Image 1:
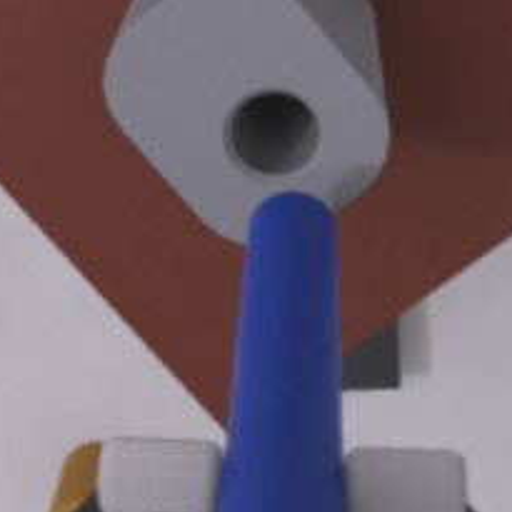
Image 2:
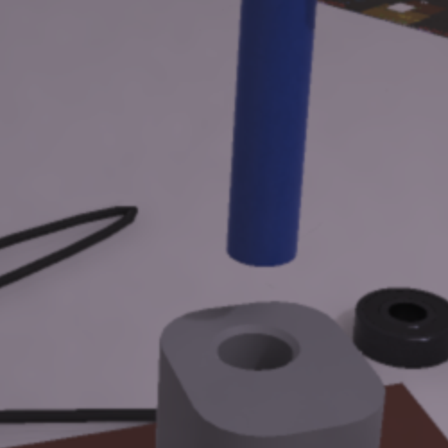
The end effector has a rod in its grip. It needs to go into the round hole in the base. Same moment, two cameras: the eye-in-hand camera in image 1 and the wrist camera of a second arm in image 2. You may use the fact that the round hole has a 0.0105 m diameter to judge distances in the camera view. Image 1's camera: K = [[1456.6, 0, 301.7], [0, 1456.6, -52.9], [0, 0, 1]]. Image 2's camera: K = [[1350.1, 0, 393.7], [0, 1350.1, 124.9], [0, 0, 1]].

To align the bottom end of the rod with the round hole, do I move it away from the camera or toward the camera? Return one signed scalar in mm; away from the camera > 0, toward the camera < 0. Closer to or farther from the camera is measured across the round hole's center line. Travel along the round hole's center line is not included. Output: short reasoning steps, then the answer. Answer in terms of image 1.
Image 1: tip at [292, 232], round hole at [275, 136]
Image 2: tip at [261, 250], round hole at [255, 346]
Let g be the gap along the axis, d the offset away from image 1's camera, and s the offset to the right in image 1
s ≈ 2.6 mm
In image 1 it looks 10.4 mm out along the axis: 0.38 g + 0.93 d - 0.02 s = 10.4
In image 2 it looks 13.3 mm out along the axis: 0.86 g + 0.48 d + 0.18 s = 13.3
Solving: g = 11.2 mm, d = 6.7 mm
So: -6.7
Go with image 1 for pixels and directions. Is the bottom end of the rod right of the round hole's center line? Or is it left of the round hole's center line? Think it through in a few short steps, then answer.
Tip at [292, 232], round hole at [275, 136]
Gap along the axis ≈ 11.2 mm
Pushed straight in, it lands at [294, 190]
Its miss has a component of 21.8 px right
Scale that way ≈ 8.46 px/mm
Offset = 21.8 / 8.46 = 2.6 mm
So: Right
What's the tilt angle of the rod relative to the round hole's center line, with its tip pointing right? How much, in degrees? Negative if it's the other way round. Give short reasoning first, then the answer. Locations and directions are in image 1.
Tip at [292, 232]
30 mm back along its center line: [287, 377]
If it were straight, that would be at [287, 377]
The difference has a component of 0.3 px left
At about 10.94 px/mm, that's 0.3 / 10.94 = 0.0 mm
Its rear end leans asin(0.0 / 30) = 0° that way
So: 0
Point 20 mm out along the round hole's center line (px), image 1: [269, 209]
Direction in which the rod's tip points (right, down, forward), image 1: [0.01, -0.25, 0.97]
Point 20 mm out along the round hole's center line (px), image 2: [264, 215]
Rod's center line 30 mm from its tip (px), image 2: [275, 47]
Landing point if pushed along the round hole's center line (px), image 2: [256, 320]
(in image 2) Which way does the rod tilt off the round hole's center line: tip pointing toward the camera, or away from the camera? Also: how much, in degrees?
0°
